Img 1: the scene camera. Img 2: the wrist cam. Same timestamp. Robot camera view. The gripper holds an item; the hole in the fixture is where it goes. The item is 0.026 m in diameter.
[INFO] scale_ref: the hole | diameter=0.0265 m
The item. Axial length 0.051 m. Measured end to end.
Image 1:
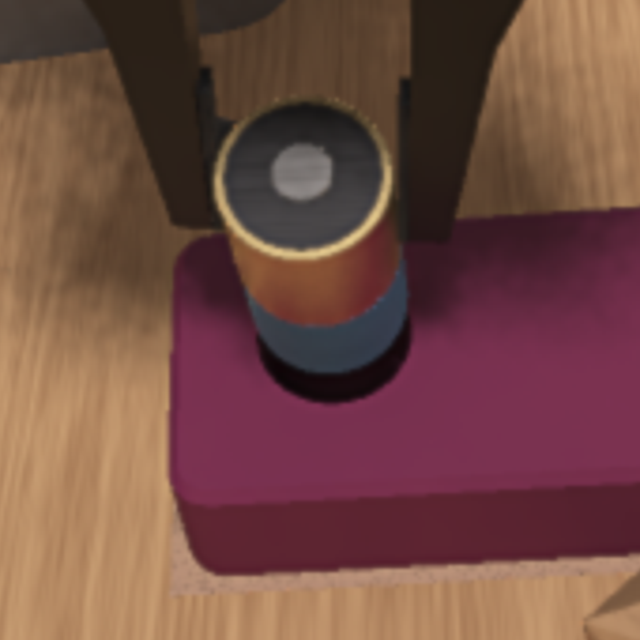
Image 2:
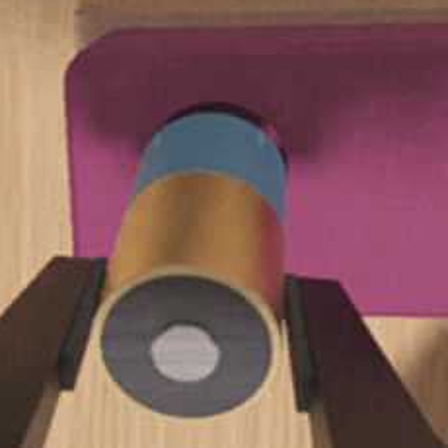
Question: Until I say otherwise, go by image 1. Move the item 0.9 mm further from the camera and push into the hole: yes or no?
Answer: No. That move goes the wrong way. Tilt the item's rear end 12° further from the camera, pivoting on its leading end. Shift the item 0.9 mm nearer to the camera. Then guide it straight in.

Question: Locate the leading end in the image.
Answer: (329, 298)

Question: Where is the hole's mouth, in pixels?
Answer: (334, 334)

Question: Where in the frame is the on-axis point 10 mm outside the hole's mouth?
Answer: (329, 302)

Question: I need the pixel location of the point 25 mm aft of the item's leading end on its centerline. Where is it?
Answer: (317, 240)

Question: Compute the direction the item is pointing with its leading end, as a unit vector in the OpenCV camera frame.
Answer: [0.11, 0.50, 0.86]

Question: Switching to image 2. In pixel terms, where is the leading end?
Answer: (212, 180)

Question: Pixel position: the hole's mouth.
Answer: (216, 171)

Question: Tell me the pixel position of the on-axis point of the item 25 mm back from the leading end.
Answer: (200, 253)

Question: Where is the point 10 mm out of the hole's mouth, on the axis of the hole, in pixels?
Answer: (212, 185)

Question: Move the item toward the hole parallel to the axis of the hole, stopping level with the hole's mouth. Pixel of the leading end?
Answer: (216, 166)

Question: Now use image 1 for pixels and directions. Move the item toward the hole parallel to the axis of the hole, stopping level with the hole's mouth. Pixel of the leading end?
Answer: (334, 329)

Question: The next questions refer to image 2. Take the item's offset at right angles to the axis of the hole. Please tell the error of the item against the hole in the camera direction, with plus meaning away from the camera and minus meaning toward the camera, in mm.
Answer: -0.9 mm
